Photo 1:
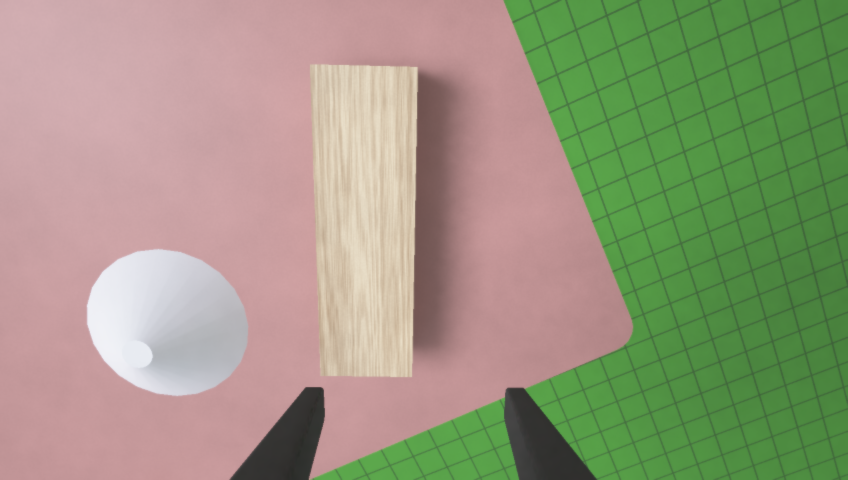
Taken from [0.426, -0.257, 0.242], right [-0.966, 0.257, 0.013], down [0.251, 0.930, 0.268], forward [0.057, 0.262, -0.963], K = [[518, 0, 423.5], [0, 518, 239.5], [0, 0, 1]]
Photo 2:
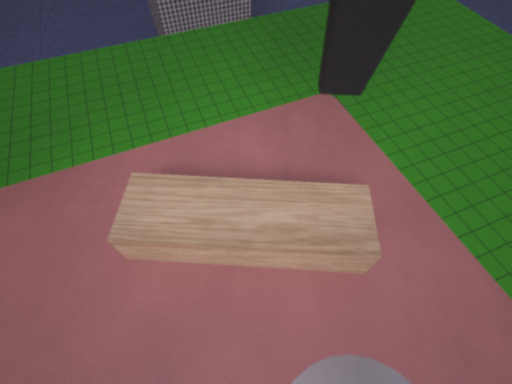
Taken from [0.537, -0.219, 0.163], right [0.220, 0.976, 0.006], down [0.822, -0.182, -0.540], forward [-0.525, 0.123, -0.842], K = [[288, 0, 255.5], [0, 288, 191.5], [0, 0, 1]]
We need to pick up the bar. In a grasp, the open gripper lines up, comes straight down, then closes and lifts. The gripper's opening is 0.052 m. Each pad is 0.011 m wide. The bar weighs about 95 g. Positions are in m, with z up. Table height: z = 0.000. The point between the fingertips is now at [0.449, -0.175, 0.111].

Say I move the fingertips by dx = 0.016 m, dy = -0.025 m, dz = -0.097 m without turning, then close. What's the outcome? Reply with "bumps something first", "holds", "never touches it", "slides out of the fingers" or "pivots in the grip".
holds

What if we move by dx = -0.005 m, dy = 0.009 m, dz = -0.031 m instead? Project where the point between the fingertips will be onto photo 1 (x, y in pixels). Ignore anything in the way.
[436, 369]

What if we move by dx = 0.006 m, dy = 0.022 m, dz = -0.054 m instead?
[416, 376]
